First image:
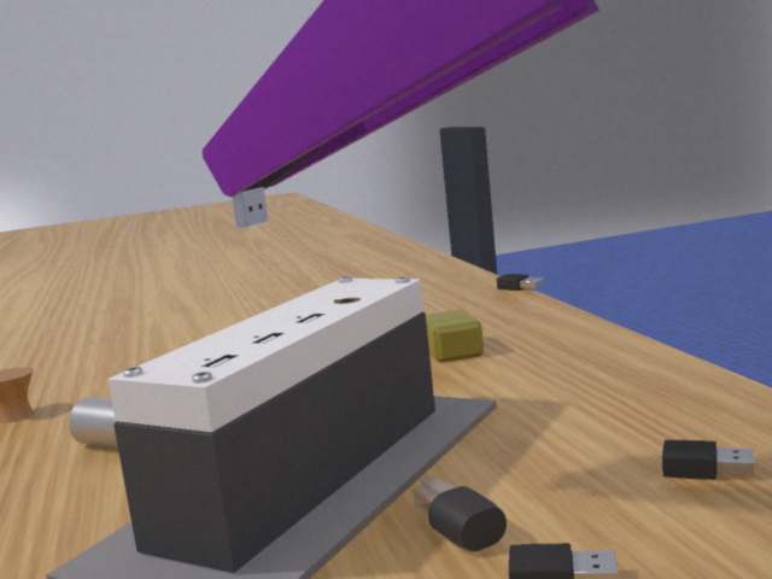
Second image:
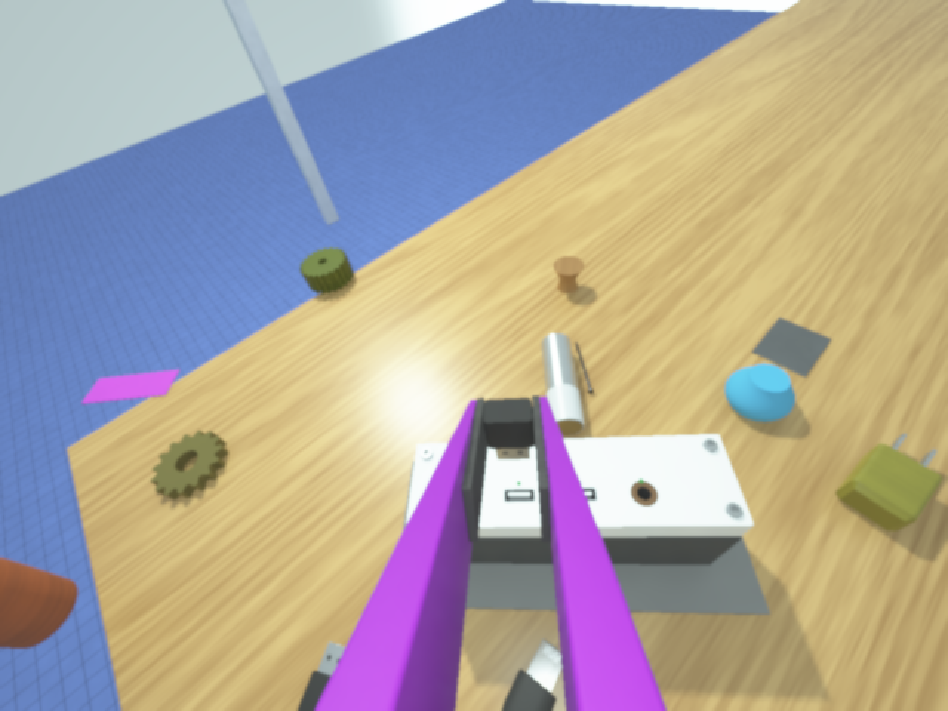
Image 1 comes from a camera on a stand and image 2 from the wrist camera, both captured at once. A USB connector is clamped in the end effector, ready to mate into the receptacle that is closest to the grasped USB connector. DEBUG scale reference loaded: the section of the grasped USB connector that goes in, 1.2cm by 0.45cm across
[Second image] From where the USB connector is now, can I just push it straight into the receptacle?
Yes. It's lined up and straight, so push it straight in.
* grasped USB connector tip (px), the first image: (252, 224)
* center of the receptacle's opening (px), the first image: (268, 338)
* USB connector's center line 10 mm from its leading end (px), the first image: (248, 195)
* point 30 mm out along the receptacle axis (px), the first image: (256, 251)
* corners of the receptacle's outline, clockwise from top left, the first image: (251, 343), (273, 332), (285, 333), (263, 343)
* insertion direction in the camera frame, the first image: [0.11, 0.97, 0.21]
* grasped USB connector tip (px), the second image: (513, 454)
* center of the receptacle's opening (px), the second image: (519, 495)
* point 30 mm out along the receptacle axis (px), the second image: (515, 465)
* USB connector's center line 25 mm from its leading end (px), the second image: (508, 417)
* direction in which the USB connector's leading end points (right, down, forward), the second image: [0.14, 0.64, 0.76]
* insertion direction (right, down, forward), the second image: [0.14, 0.64, 0.76]
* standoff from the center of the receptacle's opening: 39.1 mm
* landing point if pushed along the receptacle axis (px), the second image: (519, 495)
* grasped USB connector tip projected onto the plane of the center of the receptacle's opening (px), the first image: (268, 338)
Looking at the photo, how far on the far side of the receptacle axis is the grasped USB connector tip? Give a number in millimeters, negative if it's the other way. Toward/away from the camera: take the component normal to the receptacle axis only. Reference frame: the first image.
0.0
